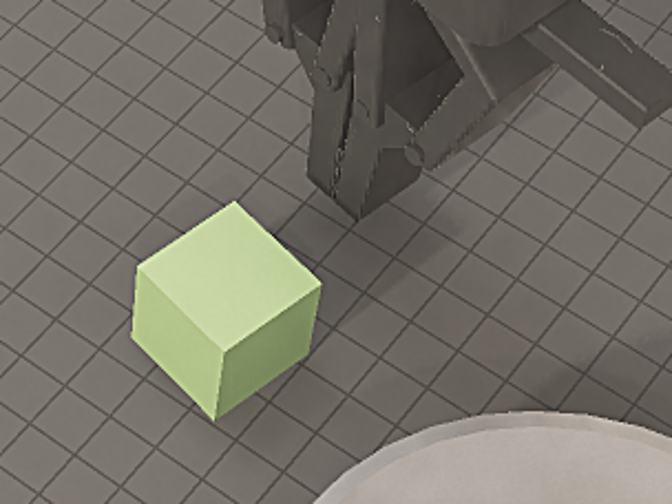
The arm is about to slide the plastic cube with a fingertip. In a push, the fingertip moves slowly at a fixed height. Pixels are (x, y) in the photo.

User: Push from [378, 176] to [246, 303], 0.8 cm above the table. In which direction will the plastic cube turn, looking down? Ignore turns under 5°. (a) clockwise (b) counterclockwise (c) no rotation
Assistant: c
